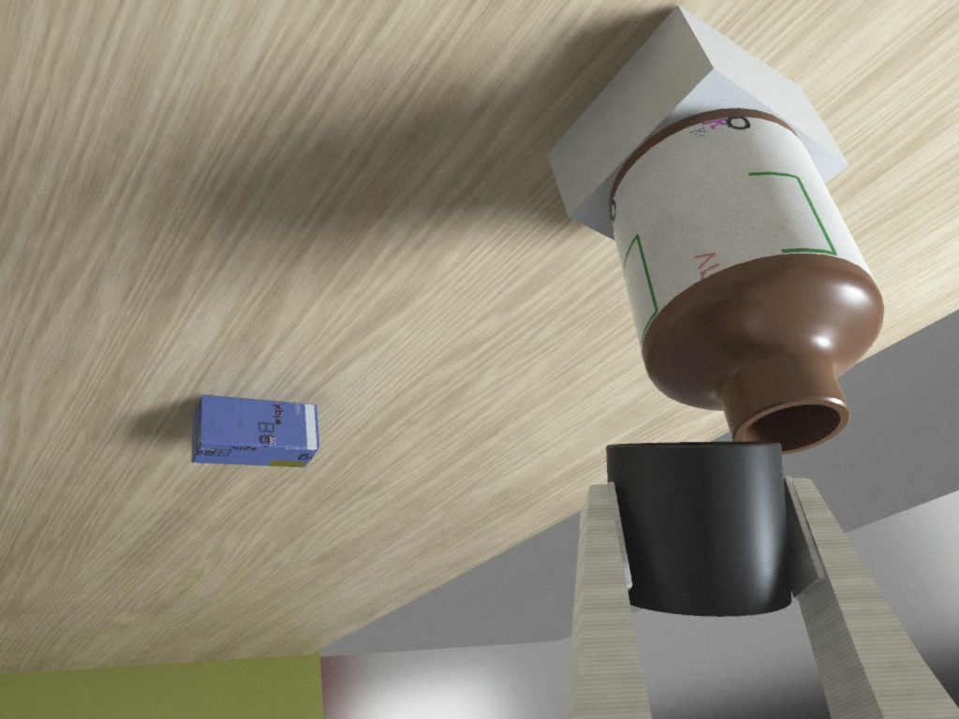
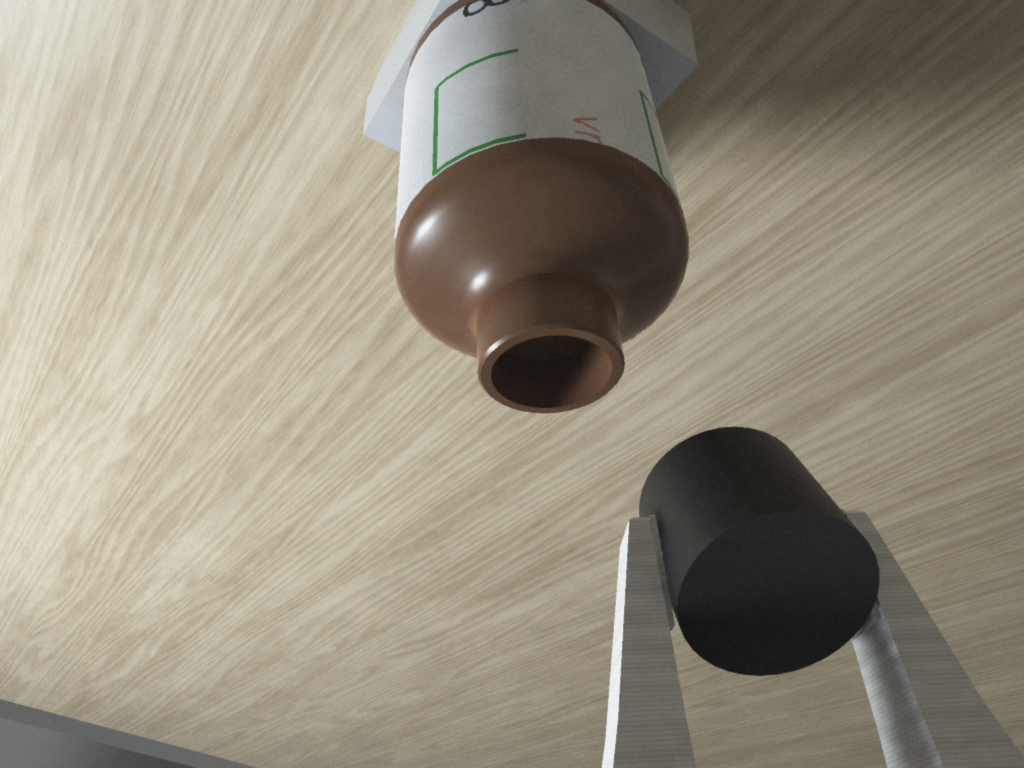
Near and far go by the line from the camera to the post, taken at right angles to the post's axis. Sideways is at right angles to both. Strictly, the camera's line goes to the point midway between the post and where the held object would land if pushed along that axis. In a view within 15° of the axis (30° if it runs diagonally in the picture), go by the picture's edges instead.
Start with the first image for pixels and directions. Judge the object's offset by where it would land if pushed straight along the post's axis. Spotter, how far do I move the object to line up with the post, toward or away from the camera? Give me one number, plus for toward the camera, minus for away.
-32.0 mm

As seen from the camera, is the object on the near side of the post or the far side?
near

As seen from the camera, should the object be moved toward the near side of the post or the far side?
far

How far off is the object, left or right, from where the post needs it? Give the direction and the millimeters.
18.8 mm left

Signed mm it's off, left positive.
18.8 mm

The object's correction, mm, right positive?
18.8 mm

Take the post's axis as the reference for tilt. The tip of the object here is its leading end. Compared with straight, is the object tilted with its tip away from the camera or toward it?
It's tilted with its tip toward the camera.

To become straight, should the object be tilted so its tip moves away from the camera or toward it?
It should be tilted so its tip moves away from the camera.

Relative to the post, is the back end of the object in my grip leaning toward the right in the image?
No

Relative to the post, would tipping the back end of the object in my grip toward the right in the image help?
Yes

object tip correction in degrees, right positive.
-13.3
